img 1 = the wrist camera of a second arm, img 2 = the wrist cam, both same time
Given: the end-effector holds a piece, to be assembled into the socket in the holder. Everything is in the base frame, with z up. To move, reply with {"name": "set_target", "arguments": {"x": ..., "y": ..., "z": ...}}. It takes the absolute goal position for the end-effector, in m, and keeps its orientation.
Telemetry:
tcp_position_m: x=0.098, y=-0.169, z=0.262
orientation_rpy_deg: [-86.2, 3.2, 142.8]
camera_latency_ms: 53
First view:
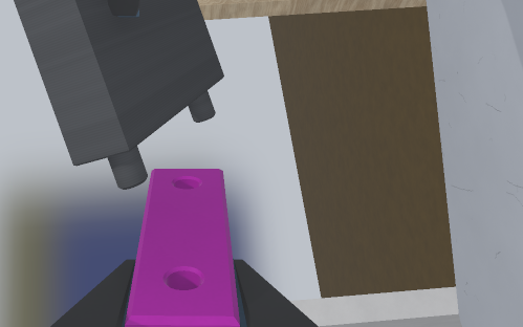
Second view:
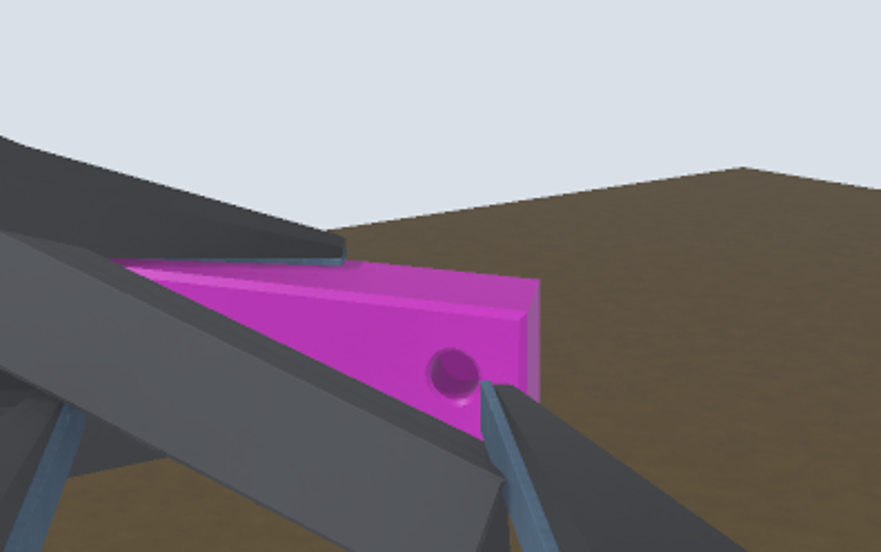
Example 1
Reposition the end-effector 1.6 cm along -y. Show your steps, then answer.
Now at x=0.098, y=-0.169, z=0.262
Move by x=0.000, y=-0.016, z=0.000
x: 0.098 + 0.000 = 0.098
y: -0.169 - 0.016 = -0.185
z: 0.262 + 0.000 = 0.262
So: {"name": "set_target", "arguments": {"x": 0.098, "y": -0.185, "z": 0.262}}
